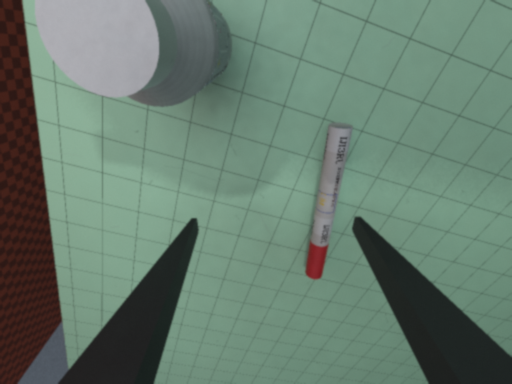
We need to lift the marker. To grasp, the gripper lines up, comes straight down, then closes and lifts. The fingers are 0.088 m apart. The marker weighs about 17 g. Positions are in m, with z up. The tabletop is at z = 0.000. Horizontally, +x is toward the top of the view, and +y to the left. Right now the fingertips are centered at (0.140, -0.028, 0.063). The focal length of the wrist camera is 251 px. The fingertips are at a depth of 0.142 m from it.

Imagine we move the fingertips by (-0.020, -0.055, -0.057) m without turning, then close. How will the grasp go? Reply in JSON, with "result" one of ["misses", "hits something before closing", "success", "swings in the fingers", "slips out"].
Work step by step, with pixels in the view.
Open fingertips: (283, 200) and (393, 199)
Their height above the table: 0.005 m
Way in: clear.
The fingers overlap it by 0.011 m from their tips.
Width at the pads: 0.016 m
Once gripped, the pads press on it head-on.
Weight: about 17 g
Center of mass: (324, 212), 0.009 m horizontally from the middle of where it's gripped
The pads can hold that.
Answer: {"result": "success"}

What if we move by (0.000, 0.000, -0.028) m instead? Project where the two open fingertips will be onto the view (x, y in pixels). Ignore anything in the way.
(206, 198) and (339, 197)

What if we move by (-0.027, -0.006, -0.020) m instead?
(217, 237) and (345, 236)

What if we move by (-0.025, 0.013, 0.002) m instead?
(179, 259) and (324, 258)

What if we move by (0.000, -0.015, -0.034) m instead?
(229, 193) and (358, 192)

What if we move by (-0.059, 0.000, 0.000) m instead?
(207, 293) and (336, 292)

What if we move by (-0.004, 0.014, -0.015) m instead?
(182, 214) and (322, 213)

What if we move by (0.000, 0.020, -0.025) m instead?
(174, 200) and (309, 199)
